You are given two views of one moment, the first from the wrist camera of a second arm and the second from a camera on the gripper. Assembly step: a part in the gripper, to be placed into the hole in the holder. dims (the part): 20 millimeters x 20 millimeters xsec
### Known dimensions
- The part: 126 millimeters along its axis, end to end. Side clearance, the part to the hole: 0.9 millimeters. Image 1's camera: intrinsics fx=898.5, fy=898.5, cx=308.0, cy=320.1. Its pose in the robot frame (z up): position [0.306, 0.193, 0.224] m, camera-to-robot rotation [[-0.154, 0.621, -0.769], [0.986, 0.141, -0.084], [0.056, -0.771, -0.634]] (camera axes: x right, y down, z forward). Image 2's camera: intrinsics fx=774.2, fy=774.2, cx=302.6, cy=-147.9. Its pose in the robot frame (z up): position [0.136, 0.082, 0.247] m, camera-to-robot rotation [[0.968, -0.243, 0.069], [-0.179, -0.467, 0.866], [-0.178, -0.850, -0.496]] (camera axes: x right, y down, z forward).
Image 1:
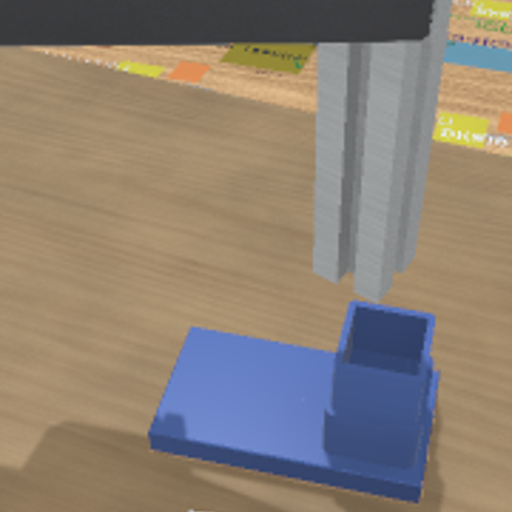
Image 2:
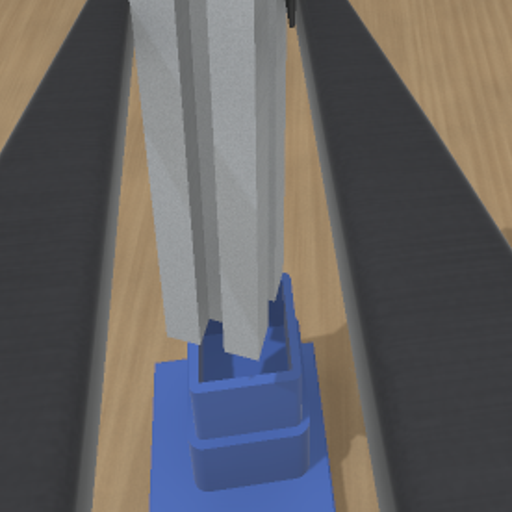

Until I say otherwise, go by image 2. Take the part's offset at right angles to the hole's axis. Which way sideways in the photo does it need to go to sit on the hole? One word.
right

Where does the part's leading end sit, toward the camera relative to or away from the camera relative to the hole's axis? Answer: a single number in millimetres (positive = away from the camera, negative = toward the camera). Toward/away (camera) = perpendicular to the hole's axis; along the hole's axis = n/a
-8.5

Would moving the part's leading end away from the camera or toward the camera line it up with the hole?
away

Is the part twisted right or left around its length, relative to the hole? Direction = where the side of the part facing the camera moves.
left

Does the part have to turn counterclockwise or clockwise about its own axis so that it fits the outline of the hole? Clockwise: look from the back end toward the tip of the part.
counterclockwise

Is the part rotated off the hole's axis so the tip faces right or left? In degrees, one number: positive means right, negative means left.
-1.4
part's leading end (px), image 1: x=364, y=264
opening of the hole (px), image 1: x=386, y=339
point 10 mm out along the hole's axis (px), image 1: x=389, y=317
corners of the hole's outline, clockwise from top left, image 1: x=355, y=305, x=428, y=318, x=418, y=376, x=341, y=361
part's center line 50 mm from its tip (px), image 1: x=377, y=114
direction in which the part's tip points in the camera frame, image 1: [-0.01, 0.63, 0.77]
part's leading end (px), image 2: x=227, y=302
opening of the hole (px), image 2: x=243, y=328
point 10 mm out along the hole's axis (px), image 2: x=241, y=304
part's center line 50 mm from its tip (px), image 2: x=220, y=143
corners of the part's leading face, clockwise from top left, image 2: x=199, y=250, x=283, y=270, x=258, y=360, x=166, y=336
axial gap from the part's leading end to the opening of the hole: 26.0 mm
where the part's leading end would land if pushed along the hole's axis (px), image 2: x=233, y=367
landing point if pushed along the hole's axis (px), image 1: x=358, y=327

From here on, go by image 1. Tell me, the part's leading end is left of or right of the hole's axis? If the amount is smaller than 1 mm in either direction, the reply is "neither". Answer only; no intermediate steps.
left

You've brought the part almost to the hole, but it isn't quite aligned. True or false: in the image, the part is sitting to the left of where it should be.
True
